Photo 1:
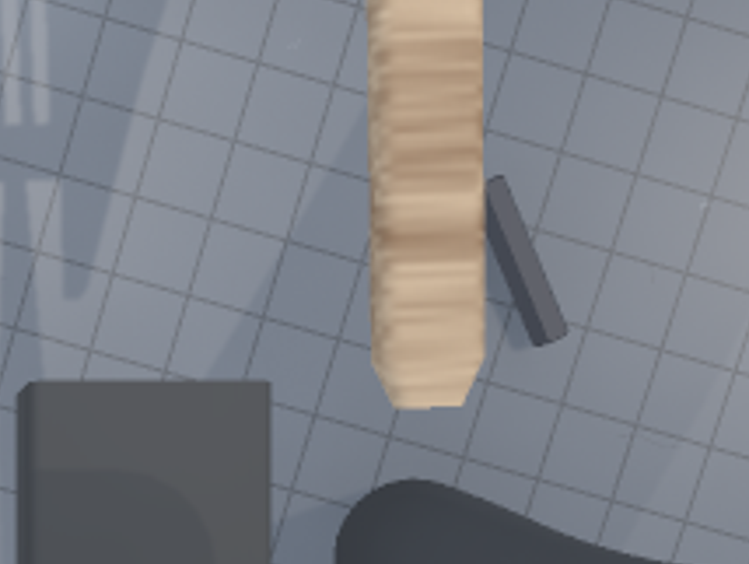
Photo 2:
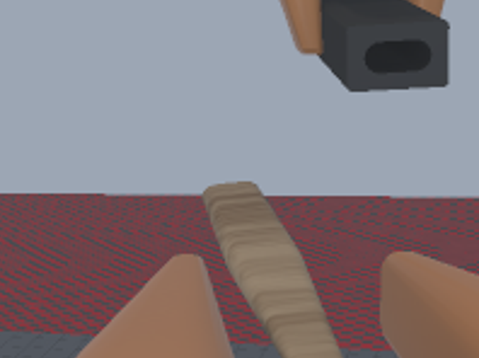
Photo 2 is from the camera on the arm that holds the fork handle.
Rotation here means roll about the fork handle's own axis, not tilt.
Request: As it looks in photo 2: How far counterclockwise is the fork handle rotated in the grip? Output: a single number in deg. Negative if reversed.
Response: 5
